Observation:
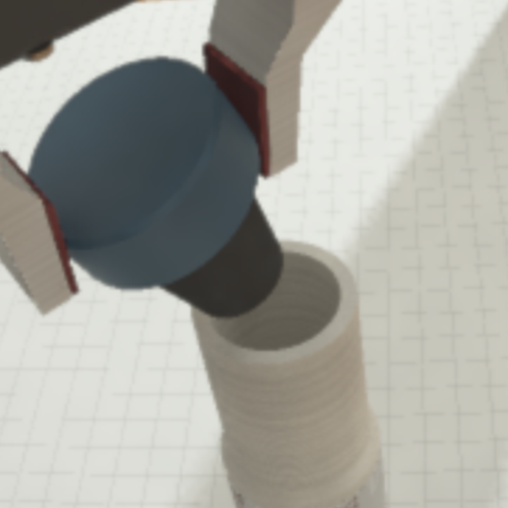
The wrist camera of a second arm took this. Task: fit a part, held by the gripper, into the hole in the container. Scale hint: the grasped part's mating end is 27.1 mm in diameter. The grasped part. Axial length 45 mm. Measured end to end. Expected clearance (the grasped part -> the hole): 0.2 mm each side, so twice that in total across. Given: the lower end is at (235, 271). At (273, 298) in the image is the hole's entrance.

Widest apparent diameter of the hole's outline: 135 px
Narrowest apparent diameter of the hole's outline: 98 px
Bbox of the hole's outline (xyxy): [206, 251, 340, 350]
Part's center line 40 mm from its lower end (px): (129, 159)
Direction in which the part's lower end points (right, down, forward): [0.38, 0.49, 0.79]
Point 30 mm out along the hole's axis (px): (252, 187)
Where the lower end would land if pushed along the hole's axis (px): (243, 306)
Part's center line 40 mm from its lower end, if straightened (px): (200, 106)
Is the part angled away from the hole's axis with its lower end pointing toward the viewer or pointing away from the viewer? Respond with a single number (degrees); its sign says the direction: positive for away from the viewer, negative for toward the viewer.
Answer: +10.6
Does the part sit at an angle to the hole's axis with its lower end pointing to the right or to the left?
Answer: Right
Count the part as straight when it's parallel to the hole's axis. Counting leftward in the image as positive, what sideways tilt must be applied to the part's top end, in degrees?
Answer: -19.4°
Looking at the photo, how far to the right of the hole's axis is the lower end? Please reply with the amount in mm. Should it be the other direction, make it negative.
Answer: -6
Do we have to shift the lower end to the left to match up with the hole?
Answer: No
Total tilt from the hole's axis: 22.0°
